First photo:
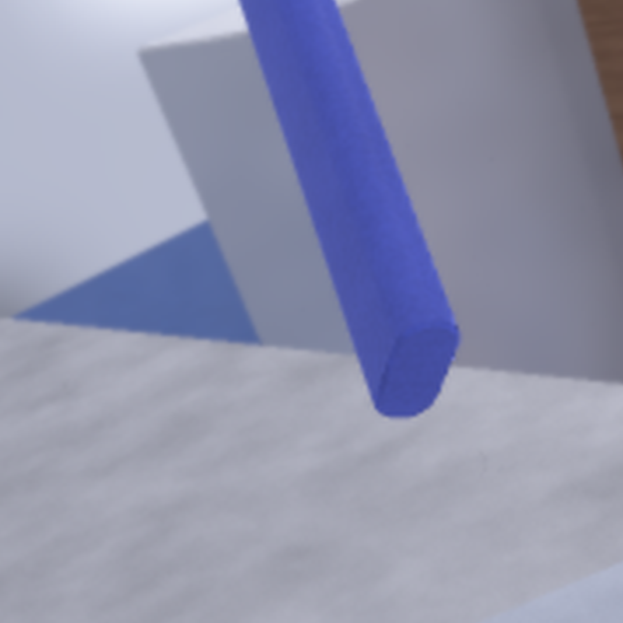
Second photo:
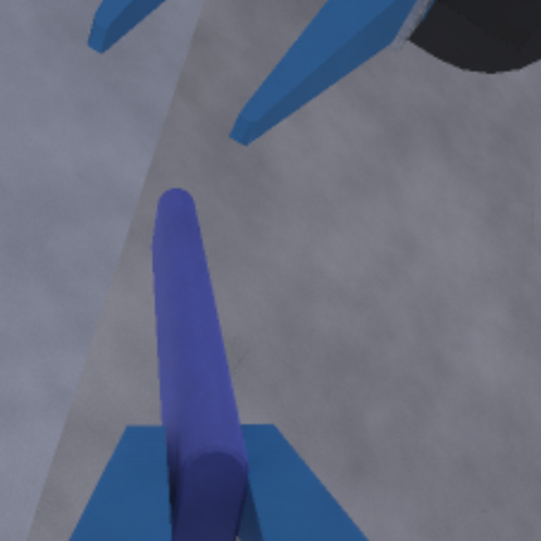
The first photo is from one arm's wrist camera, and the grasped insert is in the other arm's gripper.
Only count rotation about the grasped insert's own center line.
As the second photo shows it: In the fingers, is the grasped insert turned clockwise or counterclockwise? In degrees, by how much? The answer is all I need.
clockwise, 8°
